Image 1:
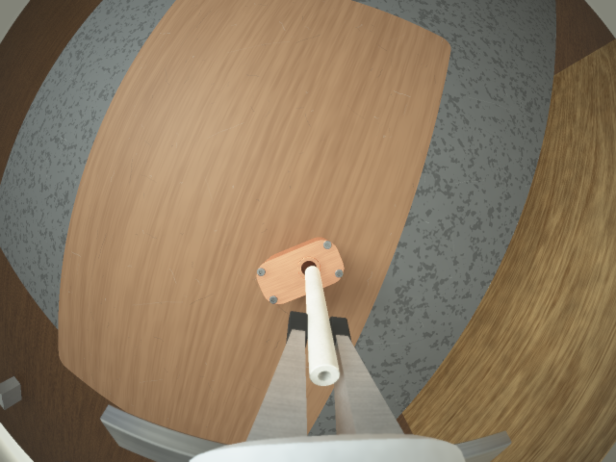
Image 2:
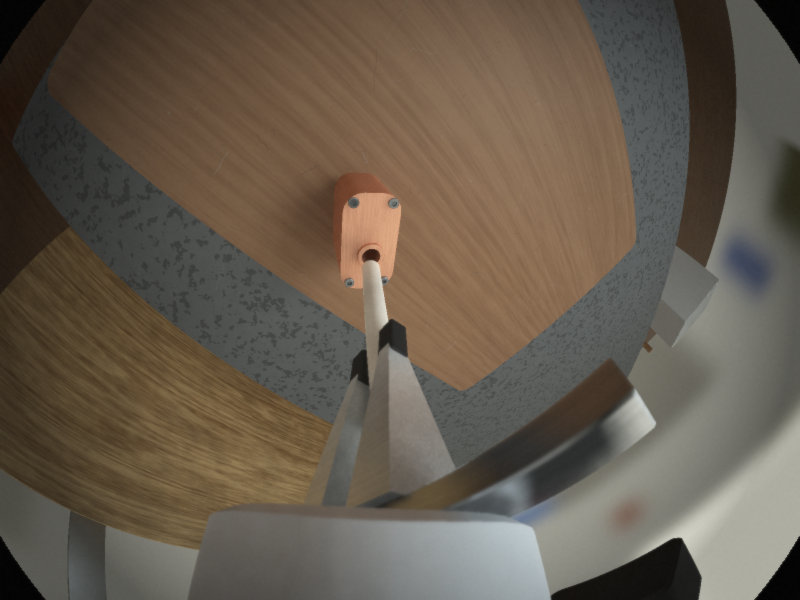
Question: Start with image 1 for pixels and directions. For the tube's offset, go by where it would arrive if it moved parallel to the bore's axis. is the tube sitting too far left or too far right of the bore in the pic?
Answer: too far right
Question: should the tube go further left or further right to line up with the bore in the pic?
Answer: further left
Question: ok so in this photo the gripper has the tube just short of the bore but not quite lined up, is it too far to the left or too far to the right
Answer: too far to the right
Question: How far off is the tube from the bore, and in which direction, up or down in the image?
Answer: 2 mm down
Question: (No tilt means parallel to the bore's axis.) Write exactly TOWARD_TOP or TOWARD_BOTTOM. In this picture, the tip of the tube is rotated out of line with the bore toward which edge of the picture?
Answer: TOWARD_TOP
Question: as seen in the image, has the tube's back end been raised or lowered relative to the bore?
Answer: it's been lowered.
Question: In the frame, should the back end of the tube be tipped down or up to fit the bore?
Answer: up
